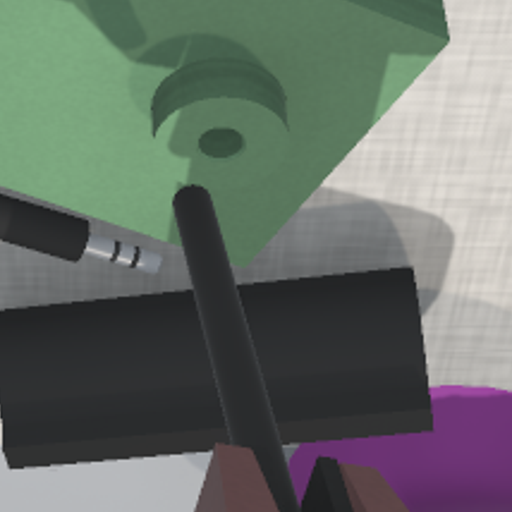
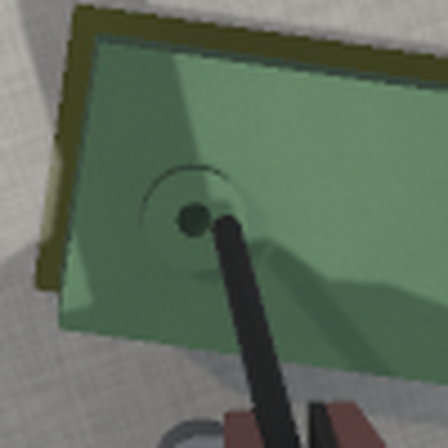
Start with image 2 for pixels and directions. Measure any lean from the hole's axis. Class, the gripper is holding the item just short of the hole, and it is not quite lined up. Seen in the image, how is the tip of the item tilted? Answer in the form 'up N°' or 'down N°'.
up 20°
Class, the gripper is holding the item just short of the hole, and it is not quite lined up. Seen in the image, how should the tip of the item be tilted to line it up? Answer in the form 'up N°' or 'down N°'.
down 20°
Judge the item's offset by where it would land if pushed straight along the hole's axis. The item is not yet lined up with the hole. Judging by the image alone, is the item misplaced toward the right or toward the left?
Toward the right
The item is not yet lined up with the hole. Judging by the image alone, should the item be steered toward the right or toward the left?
Toward the left
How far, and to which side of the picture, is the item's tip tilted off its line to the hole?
2° to the left
